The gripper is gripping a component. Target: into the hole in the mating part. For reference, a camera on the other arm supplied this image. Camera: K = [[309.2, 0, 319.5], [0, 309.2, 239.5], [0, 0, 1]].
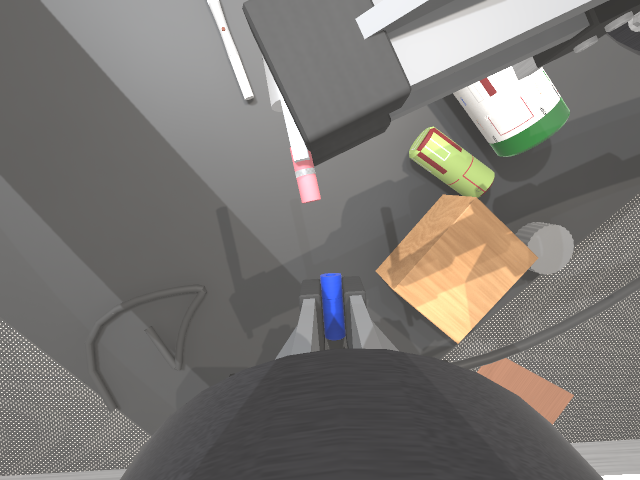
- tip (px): (311, 201)
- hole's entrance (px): (330, 274)
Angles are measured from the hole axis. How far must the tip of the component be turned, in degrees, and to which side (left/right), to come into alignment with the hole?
8 degrees, left
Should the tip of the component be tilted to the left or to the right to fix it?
The tip should be tilted to the left.
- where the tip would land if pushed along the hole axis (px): (321, 330)
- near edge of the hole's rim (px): (330, 275)
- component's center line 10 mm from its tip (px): (299, 147)
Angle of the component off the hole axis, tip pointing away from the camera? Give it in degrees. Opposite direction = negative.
0
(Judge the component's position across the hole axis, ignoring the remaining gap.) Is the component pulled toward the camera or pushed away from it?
pulled
